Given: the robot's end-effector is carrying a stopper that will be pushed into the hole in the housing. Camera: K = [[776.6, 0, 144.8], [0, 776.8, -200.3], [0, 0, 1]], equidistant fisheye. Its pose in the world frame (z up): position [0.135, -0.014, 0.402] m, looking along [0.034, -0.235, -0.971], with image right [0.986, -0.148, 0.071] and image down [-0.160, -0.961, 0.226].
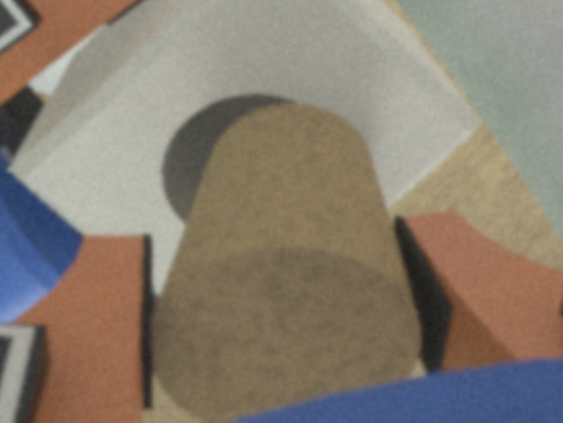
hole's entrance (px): [251, 174]
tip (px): [290, 178]
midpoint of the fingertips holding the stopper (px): [273, 263]
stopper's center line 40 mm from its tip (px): [283, 349]
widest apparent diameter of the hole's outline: 181 px
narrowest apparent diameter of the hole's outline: 153 px
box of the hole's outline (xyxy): [162, 94, 341, 247]
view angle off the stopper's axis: 28°
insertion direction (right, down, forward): [0.09, -0.01, 1.00]
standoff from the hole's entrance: 0.16 cm
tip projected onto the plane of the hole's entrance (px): [289, 173]

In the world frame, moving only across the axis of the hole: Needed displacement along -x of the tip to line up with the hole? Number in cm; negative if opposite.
0.56

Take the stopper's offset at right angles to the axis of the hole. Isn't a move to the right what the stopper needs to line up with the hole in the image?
No

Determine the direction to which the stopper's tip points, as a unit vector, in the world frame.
[0.22, -0.25, -0.94]

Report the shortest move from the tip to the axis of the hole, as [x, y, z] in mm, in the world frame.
[-5.6, 0.5, -0.9]

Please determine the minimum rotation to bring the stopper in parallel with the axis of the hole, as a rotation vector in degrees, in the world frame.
[1, 5, -1]

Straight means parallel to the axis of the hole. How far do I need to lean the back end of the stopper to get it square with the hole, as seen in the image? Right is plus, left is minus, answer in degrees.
5°

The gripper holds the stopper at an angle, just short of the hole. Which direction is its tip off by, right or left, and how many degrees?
Right, 5 degrees

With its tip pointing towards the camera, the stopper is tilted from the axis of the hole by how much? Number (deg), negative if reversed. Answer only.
-1
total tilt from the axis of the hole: 5°
